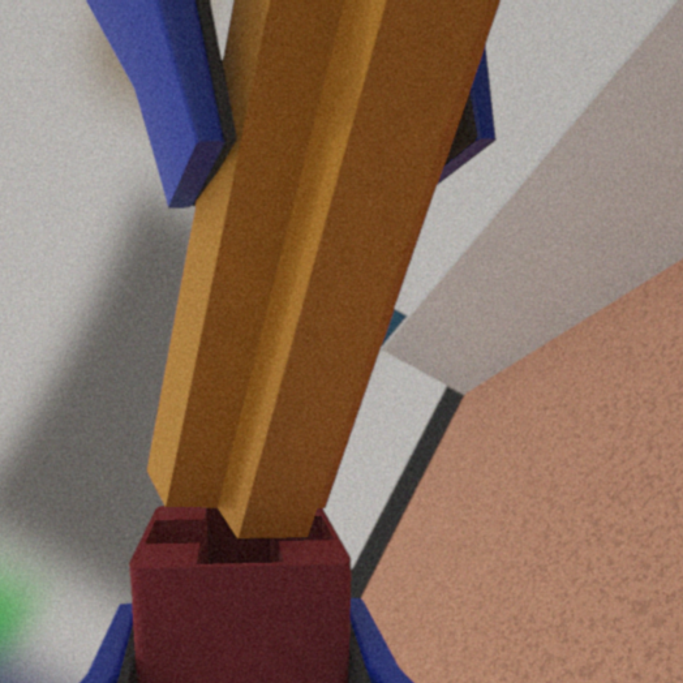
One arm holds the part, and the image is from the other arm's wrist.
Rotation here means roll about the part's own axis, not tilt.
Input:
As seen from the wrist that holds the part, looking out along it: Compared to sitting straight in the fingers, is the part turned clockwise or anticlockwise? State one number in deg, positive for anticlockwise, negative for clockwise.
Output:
-1
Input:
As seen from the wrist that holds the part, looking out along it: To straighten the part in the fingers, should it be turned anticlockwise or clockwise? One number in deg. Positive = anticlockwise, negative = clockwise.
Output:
1
